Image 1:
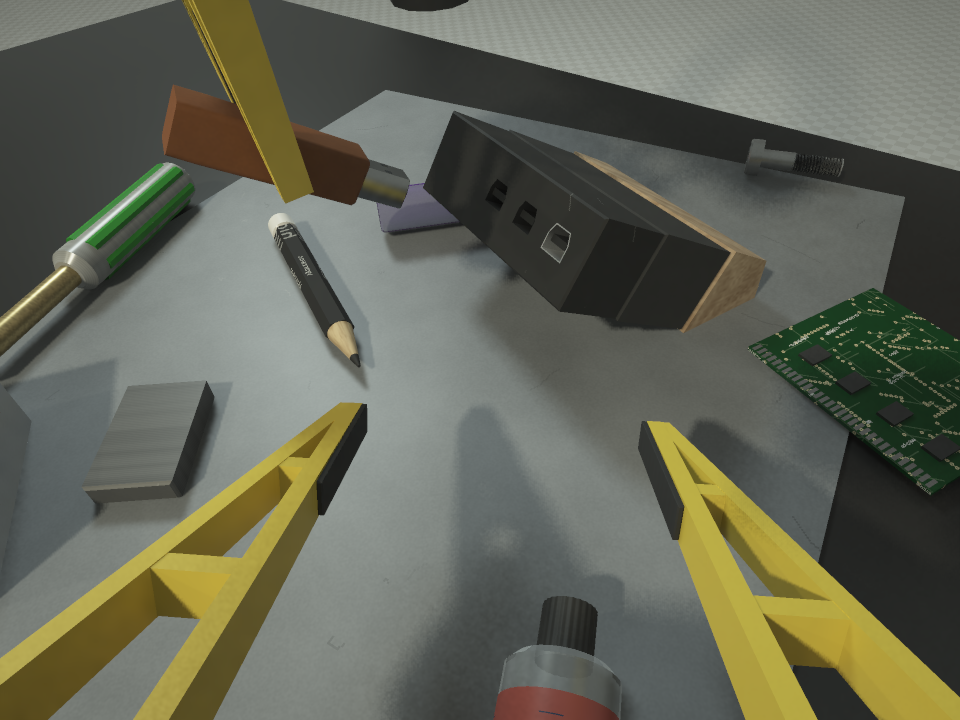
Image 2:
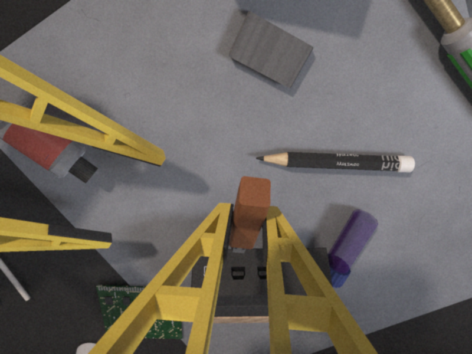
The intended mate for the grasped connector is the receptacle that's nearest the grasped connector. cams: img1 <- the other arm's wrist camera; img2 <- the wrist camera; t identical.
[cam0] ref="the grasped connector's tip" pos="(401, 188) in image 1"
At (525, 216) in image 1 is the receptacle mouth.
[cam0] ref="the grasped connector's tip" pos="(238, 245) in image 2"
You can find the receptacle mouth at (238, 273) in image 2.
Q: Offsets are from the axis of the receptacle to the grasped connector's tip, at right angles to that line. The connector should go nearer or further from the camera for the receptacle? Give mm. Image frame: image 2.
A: Nearer, 1.1 mm.
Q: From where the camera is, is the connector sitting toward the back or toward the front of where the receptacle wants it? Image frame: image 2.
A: back
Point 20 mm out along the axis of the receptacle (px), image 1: (472, 203)
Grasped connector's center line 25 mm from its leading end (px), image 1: (303, 159)
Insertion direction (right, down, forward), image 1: [0.76, 0.04, 0.65]
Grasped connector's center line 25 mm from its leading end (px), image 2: (245, 224)
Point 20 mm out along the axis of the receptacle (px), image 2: (237, 262)
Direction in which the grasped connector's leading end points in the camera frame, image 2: [-0.10, 0.53, 0.84]
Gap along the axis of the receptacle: 42.0 mm
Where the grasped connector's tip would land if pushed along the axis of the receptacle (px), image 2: (239, 271)
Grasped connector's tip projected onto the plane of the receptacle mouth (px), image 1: (522, 219)
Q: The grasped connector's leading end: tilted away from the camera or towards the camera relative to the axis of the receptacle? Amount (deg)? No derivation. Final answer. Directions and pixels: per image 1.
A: 6 degrees towards
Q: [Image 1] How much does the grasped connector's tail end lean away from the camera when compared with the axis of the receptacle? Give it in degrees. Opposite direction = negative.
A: 6
